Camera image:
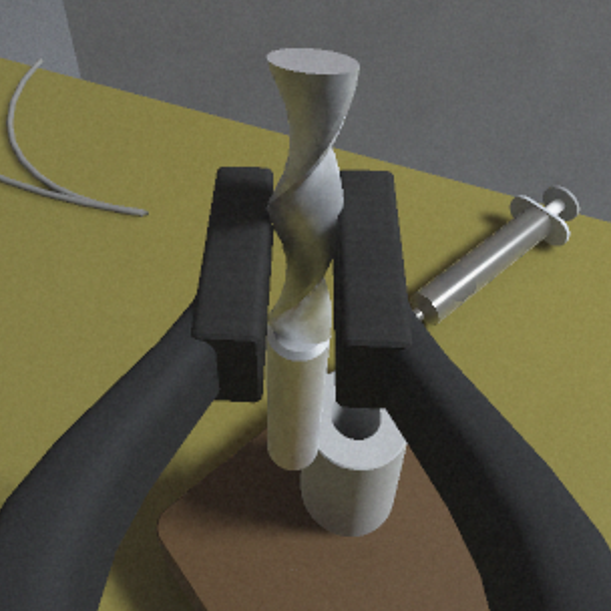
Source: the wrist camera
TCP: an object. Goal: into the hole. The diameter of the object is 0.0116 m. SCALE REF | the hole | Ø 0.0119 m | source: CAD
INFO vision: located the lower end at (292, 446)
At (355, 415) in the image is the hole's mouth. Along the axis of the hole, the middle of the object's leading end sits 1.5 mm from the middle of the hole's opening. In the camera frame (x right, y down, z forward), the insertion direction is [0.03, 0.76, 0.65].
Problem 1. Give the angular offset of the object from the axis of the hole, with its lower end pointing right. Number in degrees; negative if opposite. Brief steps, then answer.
Lower end at (292, 446)
50 mm back along its center line: (298, 323)
If it were straight, that would be at (293, 315)
The difference has a component of 6.4 px right
At about 5.57 px/mm, that's 6.4 / 5.57 = 1.1 mm
Its top leans asin(1.1 / 50) = 1° that way, so its lower end points left
So: -1
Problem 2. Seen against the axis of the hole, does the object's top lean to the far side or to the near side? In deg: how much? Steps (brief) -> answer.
If it were straight, the object would be seen about 26° from end-on
It's seen about 24° from end-on
Its top leans 26 - 24 = 2° to the near side, so its lower end points to the far side
So: near side, 2 deg
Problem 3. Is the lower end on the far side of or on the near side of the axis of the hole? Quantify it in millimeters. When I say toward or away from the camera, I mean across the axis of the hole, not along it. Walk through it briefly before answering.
Lower end at (292, 446), hole at (355, 415)
Gap along the axis ≈ 1.5 mm
Pushed straight in, it lands at (292, 449)
Its miss has a component of 41.5 px to the near side
Scale that way ≈ 4.13 px/mm
Offset = 41.5 / 4.13 = 10.0 mm
So: near side, 10.0 mm
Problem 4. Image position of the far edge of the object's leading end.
(294, 426)
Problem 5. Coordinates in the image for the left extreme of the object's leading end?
(272, 443)
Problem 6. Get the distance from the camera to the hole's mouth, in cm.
17.8 cm
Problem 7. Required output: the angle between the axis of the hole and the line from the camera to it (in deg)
28 deg
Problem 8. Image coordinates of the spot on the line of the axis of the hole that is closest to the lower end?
(356, 412)
